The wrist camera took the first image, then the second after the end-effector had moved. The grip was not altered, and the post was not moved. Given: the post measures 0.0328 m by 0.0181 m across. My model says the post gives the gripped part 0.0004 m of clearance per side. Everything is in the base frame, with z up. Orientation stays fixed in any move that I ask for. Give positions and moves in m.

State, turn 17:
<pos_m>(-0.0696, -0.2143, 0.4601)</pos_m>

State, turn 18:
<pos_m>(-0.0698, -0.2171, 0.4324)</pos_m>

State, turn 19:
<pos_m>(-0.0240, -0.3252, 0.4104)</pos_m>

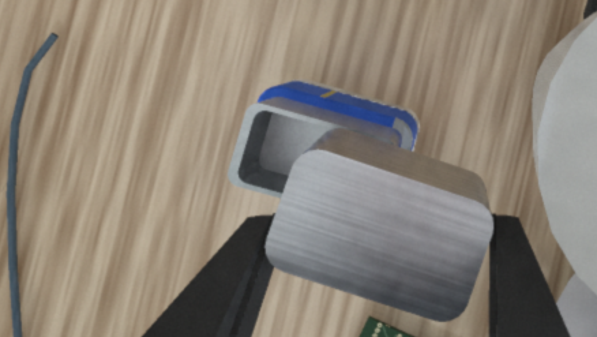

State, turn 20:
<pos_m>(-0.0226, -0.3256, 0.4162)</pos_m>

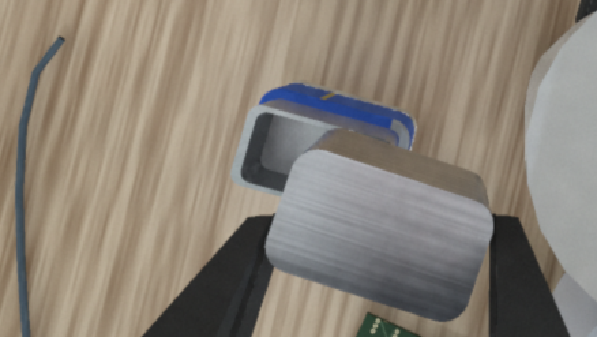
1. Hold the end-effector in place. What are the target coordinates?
(-0.0226, -0.3256, 0.4162)
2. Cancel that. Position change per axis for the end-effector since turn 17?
(0.0470, -0.1113, -0.0439)
